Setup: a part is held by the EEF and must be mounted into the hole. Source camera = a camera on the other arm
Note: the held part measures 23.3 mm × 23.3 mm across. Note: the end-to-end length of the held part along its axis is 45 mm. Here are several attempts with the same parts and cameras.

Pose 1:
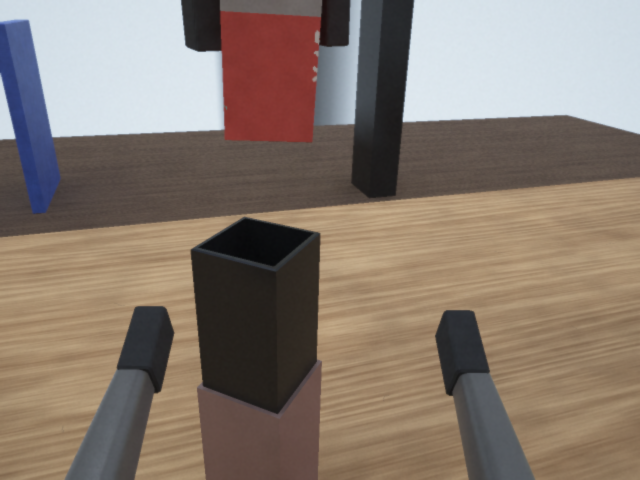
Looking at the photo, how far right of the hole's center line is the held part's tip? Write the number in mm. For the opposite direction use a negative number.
3.6
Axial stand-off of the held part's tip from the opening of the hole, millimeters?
30.6 mm

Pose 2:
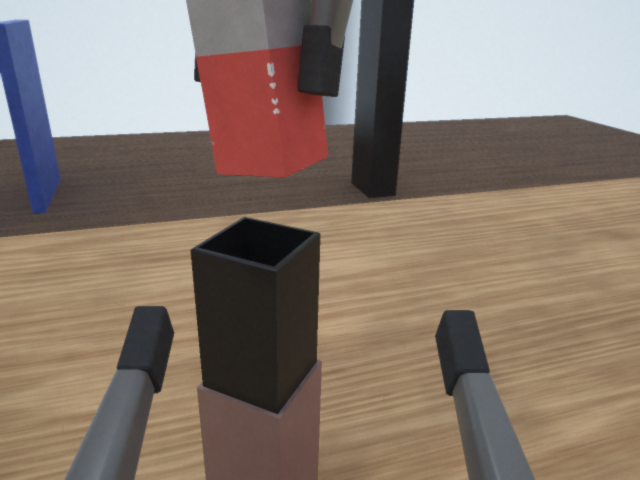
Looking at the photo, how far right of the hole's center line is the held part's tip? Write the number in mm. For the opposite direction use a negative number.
5.0
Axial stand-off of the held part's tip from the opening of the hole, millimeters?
19.6 mm

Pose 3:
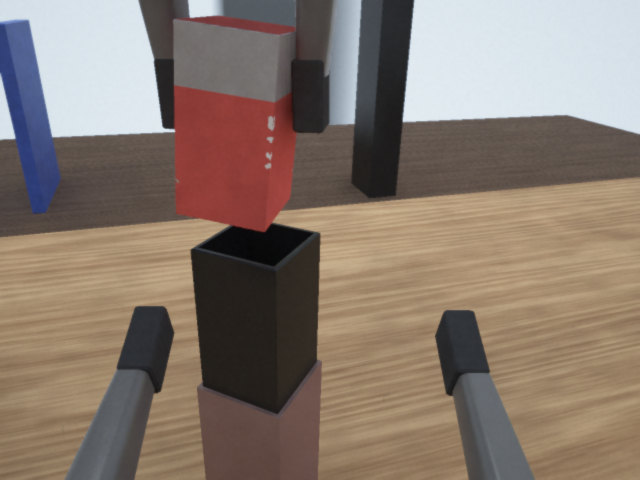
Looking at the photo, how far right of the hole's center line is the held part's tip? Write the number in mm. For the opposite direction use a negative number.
-5.6
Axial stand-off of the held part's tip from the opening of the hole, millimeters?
12.8 mm

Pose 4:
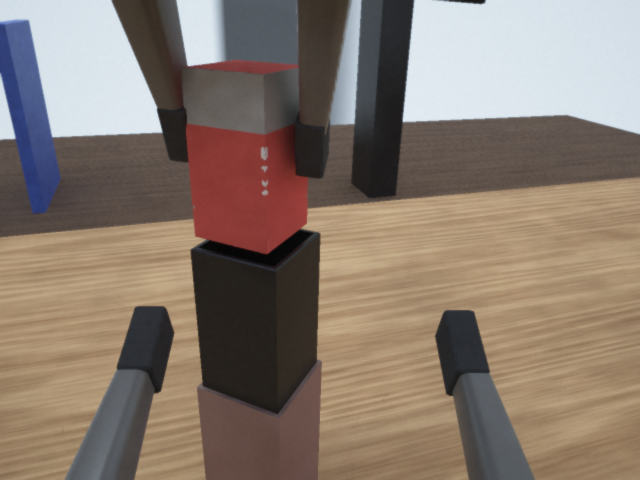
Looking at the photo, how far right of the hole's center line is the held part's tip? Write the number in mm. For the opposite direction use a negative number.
-1.4
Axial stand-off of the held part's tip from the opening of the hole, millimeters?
2.5 mm

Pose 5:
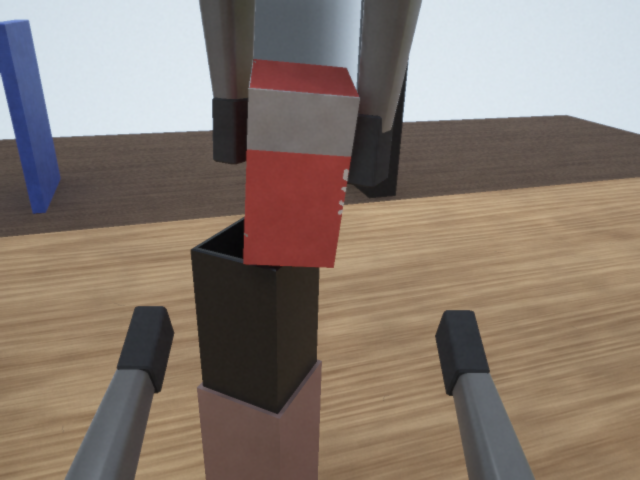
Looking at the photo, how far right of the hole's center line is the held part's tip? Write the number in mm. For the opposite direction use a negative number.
8.4
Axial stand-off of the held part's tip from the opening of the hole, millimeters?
2.7 mm
